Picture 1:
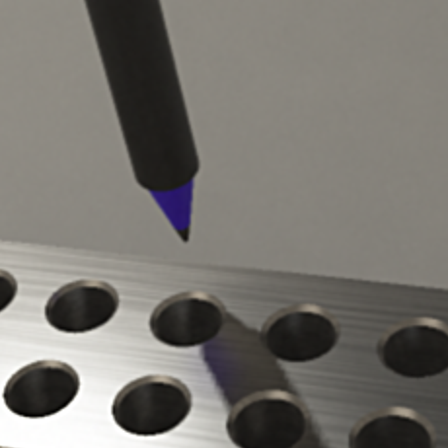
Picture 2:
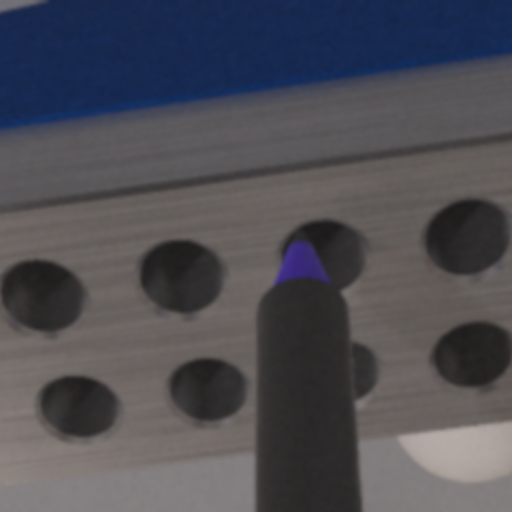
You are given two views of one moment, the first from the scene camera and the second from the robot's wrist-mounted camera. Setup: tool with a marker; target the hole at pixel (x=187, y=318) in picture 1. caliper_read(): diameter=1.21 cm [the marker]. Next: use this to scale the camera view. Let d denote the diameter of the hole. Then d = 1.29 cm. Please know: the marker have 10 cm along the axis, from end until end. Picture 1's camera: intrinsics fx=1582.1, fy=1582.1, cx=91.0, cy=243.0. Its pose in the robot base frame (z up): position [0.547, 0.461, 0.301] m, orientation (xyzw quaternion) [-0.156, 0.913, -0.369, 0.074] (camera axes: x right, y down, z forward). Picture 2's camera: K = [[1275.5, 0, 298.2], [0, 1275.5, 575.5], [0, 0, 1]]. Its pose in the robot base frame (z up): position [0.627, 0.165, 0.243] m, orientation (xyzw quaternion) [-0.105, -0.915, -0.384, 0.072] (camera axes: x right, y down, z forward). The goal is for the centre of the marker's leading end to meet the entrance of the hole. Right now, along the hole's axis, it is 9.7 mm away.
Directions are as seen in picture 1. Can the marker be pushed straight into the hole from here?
No. Tilt the marker's rear end 2° right, pivoting on its leading end. Move the marker 2.7 mm left and 11.1 mm to the near side. Then push it straight in.
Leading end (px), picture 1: (185, 239)
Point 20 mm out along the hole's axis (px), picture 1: (170, 241)
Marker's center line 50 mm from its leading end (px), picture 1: (130, 31)
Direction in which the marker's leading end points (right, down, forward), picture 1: [0.23, 0.70, 0.68]
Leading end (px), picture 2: (300, 233)
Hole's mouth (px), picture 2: (324, 261)
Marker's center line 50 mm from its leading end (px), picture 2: (308, 488)
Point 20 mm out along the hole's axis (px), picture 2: (330, 340)
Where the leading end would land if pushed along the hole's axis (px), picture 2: (298, 197)
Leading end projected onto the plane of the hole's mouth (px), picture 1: (193, 276)
